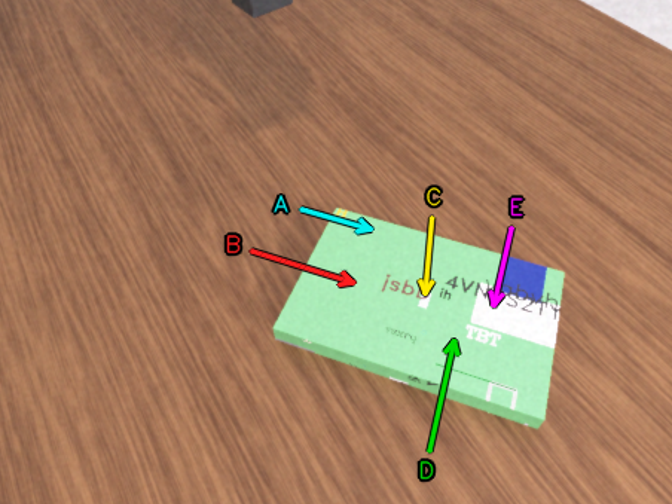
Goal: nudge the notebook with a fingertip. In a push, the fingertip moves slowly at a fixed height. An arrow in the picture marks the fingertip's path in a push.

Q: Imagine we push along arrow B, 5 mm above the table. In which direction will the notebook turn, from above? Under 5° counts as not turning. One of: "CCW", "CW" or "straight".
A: straight
